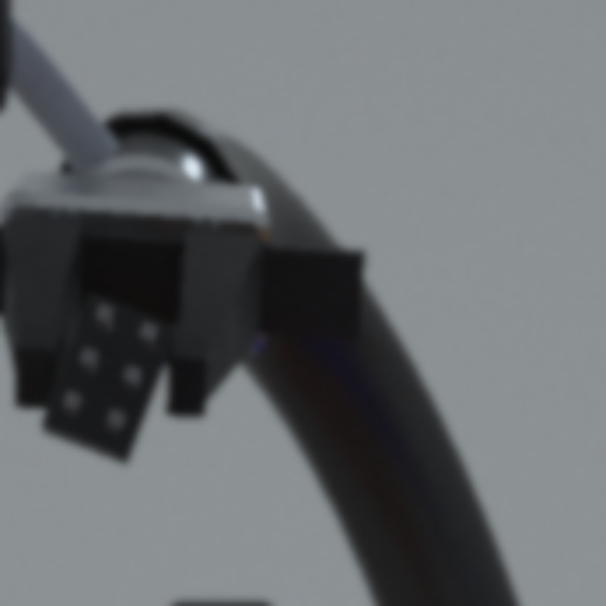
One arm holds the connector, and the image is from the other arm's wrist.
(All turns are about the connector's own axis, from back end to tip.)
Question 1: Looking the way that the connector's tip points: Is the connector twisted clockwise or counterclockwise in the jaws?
counterclockwise

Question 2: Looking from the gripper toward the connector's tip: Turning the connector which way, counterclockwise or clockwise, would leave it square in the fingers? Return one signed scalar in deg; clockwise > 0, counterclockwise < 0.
18

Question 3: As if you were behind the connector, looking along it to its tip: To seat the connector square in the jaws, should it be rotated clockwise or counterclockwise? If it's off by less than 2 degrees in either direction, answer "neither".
clockwise
